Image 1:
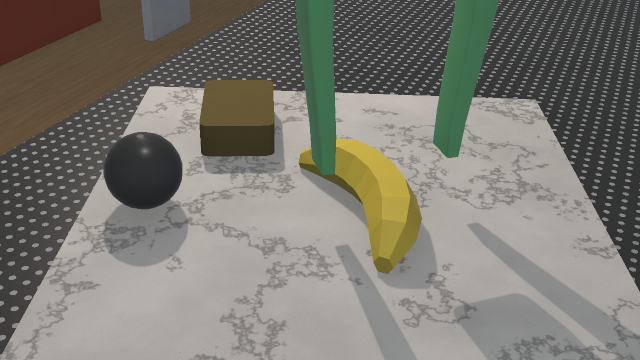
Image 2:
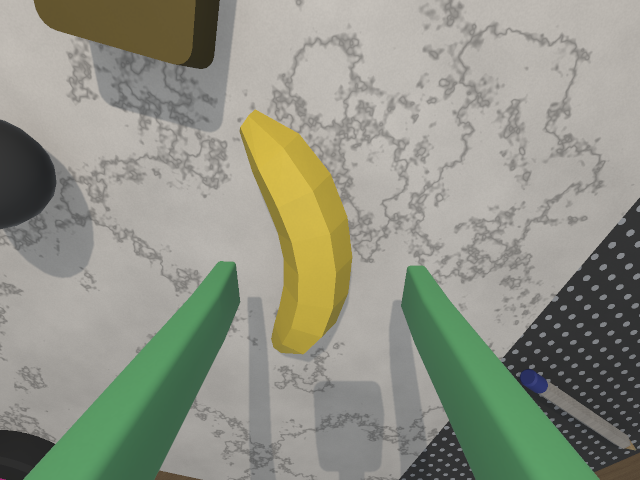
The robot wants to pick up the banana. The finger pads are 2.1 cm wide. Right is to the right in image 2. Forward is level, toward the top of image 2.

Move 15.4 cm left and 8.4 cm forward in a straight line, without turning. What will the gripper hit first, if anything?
The ball
